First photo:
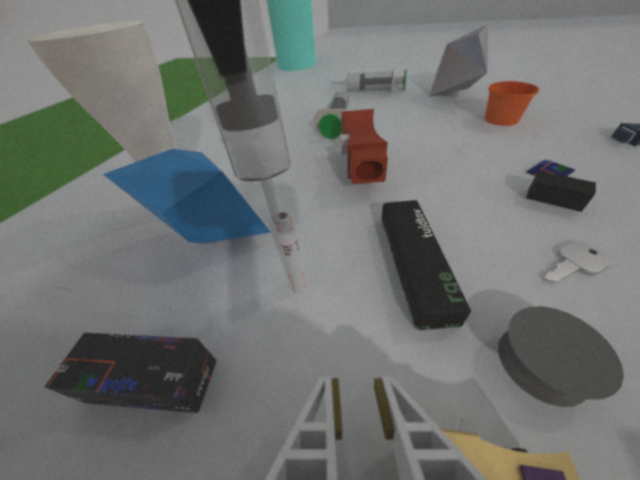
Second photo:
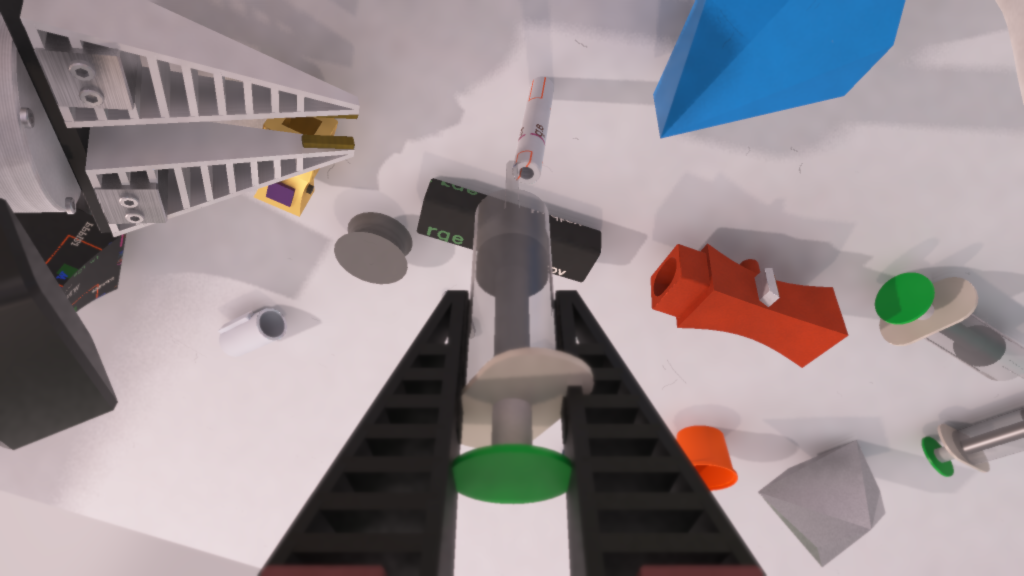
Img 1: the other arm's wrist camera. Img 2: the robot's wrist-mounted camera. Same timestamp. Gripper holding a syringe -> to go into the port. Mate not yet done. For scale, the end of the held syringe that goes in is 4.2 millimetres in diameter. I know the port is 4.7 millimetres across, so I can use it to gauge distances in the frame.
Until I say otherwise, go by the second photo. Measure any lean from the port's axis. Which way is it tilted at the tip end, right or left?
left

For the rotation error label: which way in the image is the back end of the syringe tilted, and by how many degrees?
Right, 7°

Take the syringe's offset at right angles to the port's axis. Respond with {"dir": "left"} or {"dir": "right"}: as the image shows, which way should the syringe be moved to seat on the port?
{"dir": "right"}

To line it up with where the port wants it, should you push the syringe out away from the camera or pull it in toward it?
Push out

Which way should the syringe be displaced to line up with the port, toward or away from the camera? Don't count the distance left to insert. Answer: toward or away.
away
